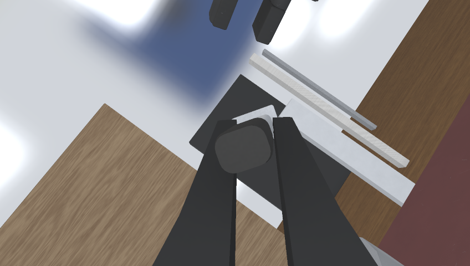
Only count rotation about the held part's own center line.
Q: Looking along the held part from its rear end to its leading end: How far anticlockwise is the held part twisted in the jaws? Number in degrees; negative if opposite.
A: +17
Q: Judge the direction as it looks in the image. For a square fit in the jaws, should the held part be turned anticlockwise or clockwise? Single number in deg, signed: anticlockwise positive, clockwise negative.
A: -17
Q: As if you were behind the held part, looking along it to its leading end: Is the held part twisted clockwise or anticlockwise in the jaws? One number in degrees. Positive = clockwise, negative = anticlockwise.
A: -17
